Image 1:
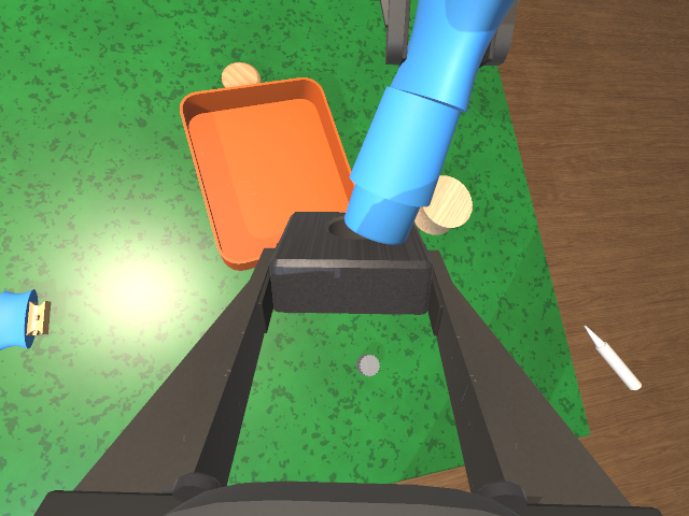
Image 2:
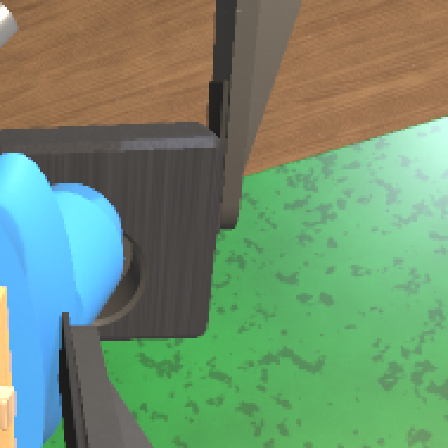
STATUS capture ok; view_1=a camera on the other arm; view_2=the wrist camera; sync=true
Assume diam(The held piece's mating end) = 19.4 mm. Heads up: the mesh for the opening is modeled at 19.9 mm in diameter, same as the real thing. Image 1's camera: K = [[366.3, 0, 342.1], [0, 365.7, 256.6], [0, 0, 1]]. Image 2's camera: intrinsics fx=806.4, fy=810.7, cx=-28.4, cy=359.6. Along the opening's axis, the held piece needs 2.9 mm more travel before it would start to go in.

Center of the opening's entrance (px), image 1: [358, 225]
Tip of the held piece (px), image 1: [374, 229]
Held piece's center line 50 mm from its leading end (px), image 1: [444, 42]
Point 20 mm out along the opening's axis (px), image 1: [360, 163]
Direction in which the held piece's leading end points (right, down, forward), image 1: [-0.30, 0.86, 0.41]
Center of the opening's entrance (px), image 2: [91, 277]
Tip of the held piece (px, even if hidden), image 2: [71, 231]
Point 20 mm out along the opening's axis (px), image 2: [104, 318]
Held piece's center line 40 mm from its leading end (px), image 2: [15, 322]
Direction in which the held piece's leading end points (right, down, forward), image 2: [0.31, -0.47, 0.83]
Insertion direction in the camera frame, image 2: [0.02, -0.46, 0.89]
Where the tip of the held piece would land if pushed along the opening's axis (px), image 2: [70, 227]
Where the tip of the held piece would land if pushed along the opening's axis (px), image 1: [374, 238]
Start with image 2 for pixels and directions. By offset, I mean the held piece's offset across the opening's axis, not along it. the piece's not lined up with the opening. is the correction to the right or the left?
to the right
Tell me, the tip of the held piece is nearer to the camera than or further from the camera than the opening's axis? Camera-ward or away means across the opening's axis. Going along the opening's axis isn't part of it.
Nearer
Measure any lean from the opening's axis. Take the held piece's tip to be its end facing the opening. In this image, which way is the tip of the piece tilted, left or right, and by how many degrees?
Right, 17 degrees
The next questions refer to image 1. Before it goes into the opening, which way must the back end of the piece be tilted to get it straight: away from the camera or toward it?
The back end must be tilted 2° toward the camera.
